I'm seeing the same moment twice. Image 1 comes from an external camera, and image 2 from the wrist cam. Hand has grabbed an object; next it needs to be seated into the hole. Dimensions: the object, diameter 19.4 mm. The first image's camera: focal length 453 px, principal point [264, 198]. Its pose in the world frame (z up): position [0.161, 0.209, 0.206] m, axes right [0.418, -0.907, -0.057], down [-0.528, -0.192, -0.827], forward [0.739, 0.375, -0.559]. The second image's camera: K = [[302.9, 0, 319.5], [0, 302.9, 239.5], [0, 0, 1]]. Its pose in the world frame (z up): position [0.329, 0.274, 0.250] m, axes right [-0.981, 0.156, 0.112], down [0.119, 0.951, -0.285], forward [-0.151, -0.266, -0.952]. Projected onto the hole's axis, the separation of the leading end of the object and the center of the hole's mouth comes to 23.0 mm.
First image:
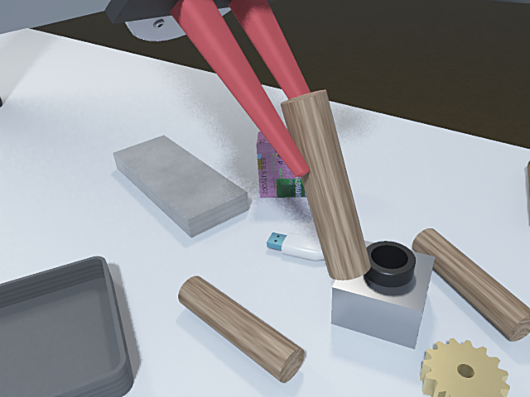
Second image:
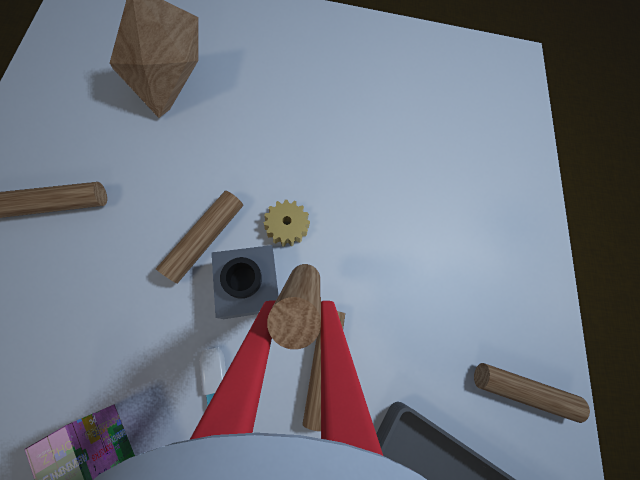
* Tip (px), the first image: [349, 269]
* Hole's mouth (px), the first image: [389, 256]
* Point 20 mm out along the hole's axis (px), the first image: [393, 227]
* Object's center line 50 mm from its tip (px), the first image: [321, 166]
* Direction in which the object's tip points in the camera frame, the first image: [0.29, 0.92, 0.28]
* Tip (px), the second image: [305, 279]
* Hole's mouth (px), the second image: [240, 276]
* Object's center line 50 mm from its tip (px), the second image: [299, 300]
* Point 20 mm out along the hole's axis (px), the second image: [236, 271]
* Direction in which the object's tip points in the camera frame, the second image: [0.00, -0.07, 1.00]
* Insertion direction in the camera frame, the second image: [-0.11, 0.28, 0.95]
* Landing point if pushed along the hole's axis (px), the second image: [302, 284]
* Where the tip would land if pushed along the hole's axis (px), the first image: [347, 304]
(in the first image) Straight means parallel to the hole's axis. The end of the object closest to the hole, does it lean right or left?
It leans right.
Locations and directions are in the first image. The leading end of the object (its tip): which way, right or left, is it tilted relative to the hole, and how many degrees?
Right, 17°
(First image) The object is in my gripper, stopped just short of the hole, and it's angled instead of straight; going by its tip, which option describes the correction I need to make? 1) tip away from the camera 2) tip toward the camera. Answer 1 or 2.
1
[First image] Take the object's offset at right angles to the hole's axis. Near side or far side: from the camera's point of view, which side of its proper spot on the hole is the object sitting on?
Near side
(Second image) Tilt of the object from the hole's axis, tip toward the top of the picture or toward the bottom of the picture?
Up
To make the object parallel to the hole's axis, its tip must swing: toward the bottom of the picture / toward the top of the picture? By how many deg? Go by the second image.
Down, 21 degrees
